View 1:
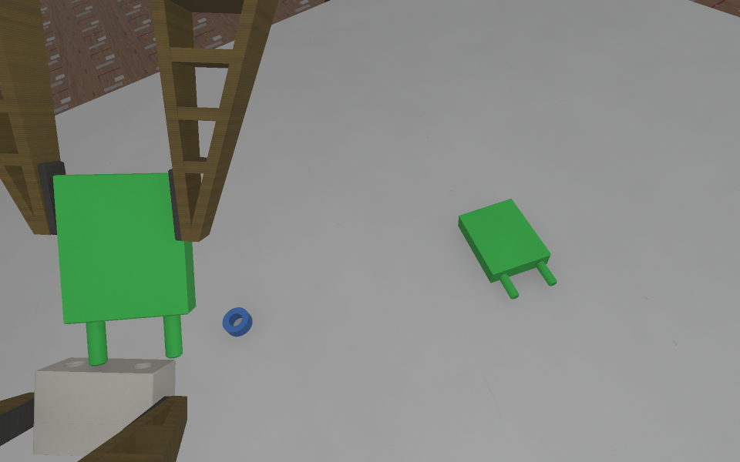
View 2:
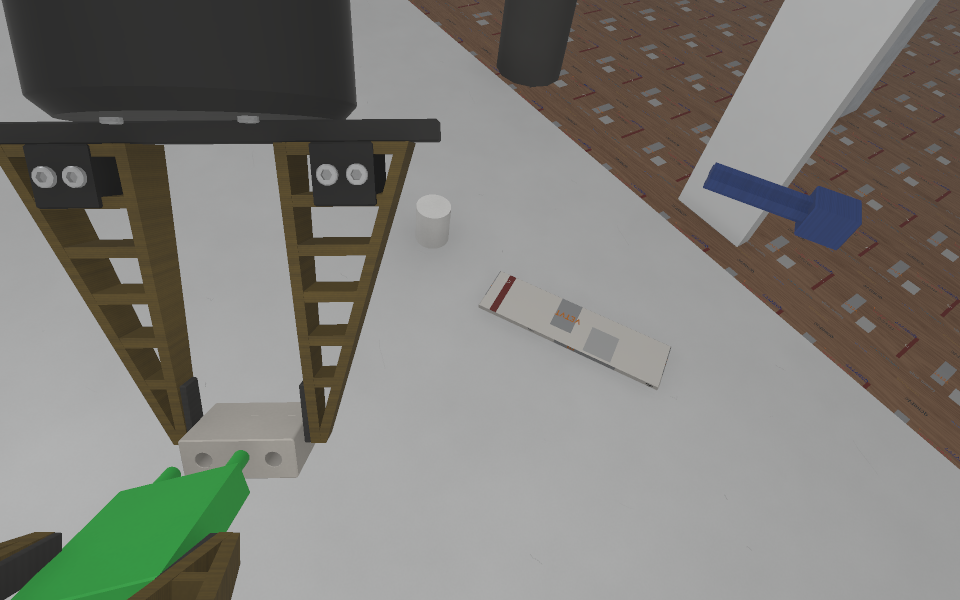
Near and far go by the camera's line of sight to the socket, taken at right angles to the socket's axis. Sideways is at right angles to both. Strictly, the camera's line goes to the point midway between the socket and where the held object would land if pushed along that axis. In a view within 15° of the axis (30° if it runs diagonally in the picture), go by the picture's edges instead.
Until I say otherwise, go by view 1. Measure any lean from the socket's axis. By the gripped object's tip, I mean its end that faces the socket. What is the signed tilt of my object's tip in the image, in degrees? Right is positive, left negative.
4°
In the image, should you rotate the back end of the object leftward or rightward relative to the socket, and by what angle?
Rightward, 4°
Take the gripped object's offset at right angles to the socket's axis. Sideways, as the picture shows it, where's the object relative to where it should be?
Too far right
